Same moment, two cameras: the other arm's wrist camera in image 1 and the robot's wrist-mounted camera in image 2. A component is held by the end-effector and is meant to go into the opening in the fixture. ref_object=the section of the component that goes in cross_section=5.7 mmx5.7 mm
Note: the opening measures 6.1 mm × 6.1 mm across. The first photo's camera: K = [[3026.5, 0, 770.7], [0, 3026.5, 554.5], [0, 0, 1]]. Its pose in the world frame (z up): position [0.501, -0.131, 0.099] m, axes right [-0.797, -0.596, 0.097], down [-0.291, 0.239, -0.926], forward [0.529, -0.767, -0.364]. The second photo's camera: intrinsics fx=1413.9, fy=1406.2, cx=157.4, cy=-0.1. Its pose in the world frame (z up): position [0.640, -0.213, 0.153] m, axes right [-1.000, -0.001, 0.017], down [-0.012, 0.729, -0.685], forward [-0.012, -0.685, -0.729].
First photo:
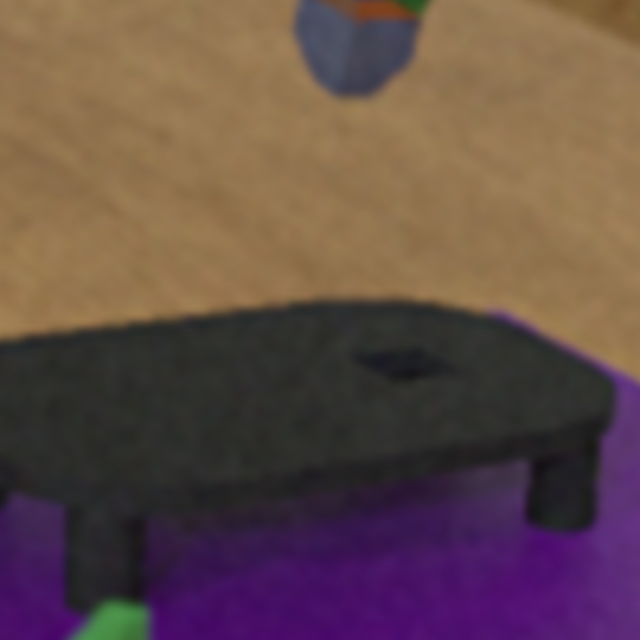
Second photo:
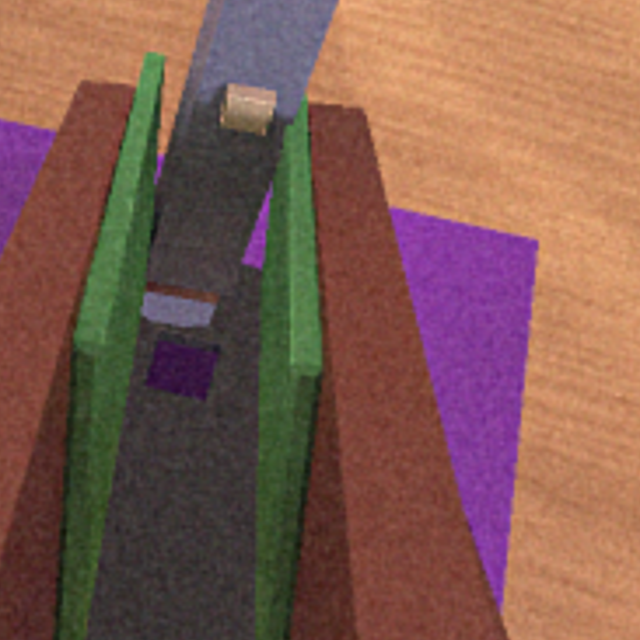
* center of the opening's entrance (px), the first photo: (407, 363)
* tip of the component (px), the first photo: (343, 92)
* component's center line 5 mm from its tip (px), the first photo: (358, 19)
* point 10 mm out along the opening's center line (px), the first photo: (415, 223)
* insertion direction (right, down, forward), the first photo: [-0.10, 0.93, 0.36]
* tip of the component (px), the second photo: (169, 310)
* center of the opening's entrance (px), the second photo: (182, 364)
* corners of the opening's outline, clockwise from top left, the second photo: (159, 329), (221, 344), (205, 400), (142, 384)
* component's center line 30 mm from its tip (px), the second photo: (249, 61)
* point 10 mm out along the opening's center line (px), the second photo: (185, 308)
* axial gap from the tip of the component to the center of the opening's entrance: 19 mm
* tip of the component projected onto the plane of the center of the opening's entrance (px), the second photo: (164, 420)
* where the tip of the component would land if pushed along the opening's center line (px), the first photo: (330, 373)
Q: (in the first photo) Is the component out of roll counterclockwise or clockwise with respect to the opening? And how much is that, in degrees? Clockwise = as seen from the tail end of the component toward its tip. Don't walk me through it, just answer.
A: counterclockwise, 9°
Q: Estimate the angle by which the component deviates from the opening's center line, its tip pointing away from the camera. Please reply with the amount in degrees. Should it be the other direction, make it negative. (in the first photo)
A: +4
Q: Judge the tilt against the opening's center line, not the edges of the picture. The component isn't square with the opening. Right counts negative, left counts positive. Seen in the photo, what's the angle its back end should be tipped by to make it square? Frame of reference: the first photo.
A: 9°
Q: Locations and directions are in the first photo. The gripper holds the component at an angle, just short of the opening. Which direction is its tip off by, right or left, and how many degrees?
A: Left, 9 degrees
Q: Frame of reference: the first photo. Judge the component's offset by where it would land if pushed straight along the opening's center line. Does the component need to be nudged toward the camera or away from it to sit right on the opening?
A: Away from it
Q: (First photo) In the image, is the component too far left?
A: Yes
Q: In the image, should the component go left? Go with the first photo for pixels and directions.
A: No
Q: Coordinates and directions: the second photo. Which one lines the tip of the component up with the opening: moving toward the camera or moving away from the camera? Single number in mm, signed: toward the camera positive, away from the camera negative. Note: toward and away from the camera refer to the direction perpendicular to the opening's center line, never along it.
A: -6
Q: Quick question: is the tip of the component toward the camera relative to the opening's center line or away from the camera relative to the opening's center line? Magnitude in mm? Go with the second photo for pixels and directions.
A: toward, 6 mm
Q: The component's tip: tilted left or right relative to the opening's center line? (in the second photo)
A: left
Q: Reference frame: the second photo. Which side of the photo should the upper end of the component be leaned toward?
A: The left.
